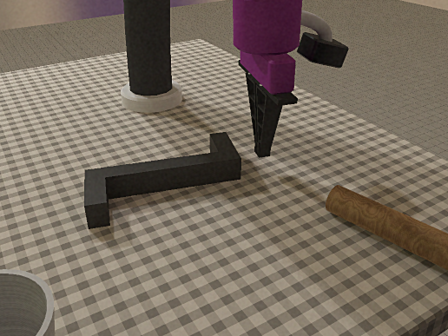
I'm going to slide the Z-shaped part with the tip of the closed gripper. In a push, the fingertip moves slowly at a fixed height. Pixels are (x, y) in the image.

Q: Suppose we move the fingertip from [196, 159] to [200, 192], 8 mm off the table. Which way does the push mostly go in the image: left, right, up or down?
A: down

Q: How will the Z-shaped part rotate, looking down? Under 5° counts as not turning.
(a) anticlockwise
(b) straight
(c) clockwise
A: c
